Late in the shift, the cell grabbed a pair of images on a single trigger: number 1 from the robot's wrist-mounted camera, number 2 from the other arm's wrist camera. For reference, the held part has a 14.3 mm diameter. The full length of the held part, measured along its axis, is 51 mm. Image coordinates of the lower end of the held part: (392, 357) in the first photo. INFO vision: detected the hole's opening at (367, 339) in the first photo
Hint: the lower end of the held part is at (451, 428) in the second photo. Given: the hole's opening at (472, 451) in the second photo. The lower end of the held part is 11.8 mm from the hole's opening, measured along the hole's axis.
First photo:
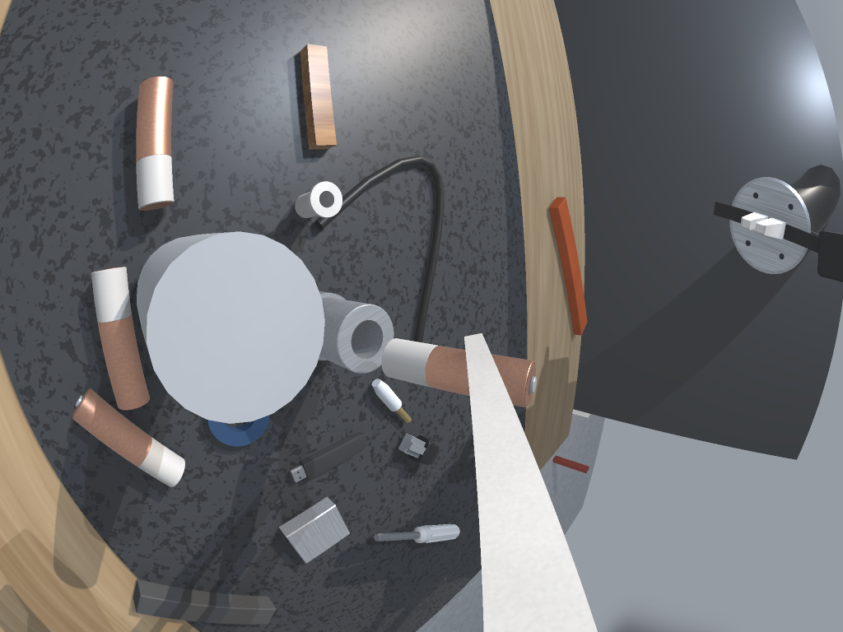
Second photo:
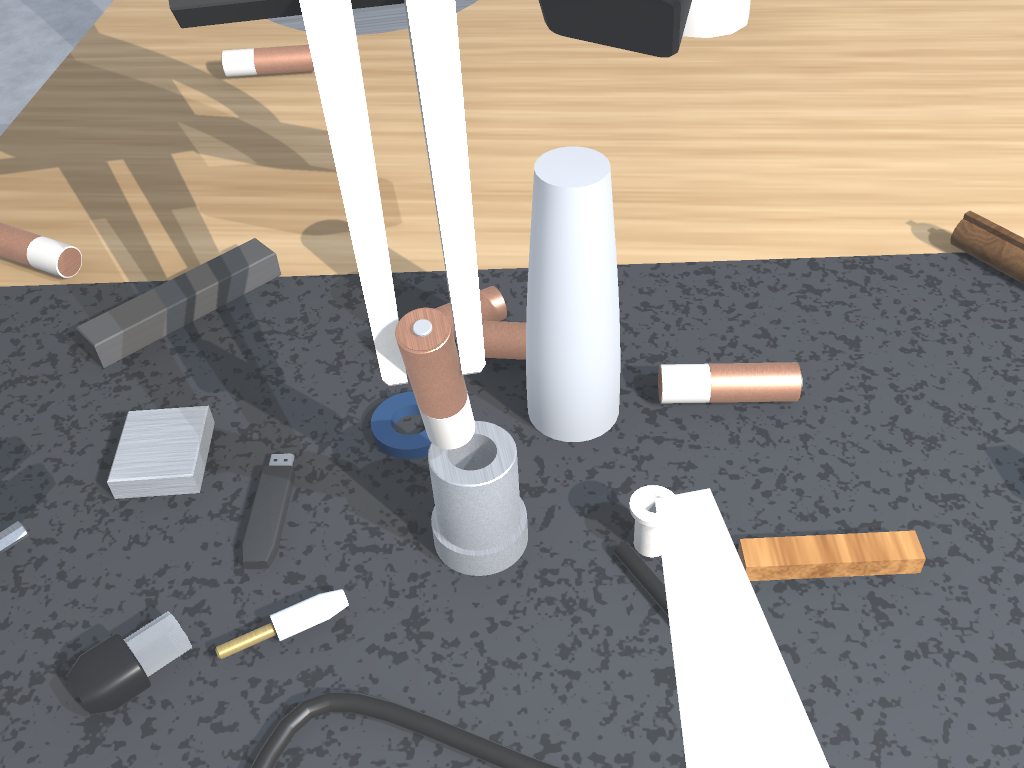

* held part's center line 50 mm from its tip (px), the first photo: (530, 384)
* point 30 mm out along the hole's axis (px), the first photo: (424, 356)
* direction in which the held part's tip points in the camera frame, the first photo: [-0.86, -0.11, 0.50]
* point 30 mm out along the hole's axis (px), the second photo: (464, 379)
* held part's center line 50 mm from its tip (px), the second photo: (422, 329)
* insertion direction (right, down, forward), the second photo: [0.04, 0.72, 0.69]
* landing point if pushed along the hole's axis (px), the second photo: (454, 456)
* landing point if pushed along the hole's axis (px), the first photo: (372, 351)

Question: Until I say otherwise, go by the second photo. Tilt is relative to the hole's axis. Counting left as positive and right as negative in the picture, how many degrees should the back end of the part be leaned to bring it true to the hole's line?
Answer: -4°

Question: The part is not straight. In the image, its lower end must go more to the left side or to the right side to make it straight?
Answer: left

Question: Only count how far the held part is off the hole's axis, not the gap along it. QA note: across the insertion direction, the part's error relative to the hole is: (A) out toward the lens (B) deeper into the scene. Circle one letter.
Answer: A

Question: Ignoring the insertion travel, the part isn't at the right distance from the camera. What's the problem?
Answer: It's too close to the camera.

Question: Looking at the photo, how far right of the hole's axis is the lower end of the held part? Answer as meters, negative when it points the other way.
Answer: -0.0054

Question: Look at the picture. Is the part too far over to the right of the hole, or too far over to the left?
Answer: left

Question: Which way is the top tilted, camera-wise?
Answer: Toward the camera.
